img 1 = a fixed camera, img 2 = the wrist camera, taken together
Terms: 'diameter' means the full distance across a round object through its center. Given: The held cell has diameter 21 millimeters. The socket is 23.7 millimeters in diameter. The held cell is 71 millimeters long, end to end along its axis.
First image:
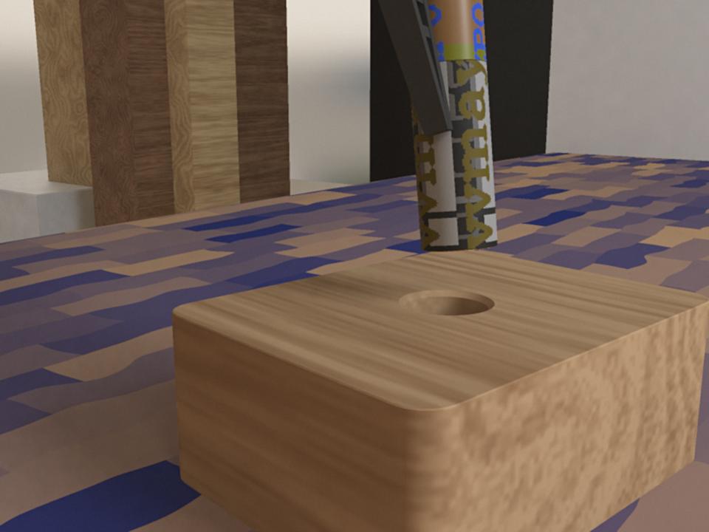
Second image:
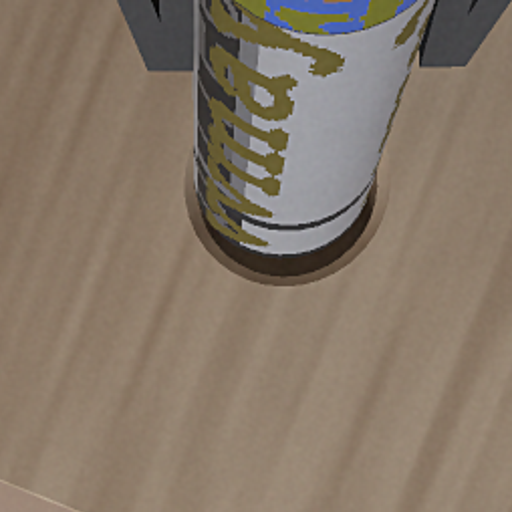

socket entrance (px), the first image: (446, 301)
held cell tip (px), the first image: (459, 248)
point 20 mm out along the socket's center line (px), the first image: (448, 232)
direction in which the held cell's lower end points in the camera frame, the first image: [0.08, 0.99, 0.09]
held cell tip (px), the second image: (281, 173)
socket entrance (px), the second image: (286, 182)
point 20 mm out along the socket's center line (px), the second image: (283, 132)
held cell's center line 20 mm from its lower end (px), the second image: (295, 90)
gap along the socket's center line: 15.8 mm
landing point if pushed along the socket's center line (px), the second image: (284, 209)
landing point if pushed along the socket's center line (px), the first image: (457, 303)

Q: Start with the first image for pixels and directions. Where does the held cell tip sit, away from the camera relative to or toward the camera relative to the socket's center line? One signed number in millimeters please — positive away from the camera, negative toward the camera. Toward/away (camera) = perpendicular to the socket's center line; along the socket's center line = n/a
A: -1.3

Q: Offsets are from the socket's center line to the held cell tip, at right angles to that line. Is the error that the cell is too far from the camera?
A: No

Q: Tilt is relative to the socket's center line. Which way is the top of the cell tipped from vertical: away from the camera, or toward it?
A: away

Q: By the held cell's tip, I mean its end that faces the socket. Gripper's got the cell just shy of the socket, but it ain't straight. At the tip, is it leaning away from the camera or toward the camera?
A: Toward

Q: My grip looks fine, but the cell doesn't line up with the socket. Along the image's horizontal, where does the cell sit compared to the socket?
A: To the right of it.

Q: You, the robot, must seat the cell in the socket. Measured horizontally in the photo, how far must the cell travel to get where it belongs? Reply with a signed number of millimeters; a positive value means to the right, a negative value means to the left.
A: -3.2 mm

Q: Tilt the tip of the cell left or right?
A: Left

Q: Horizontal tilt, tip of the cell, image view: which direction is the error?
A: Right
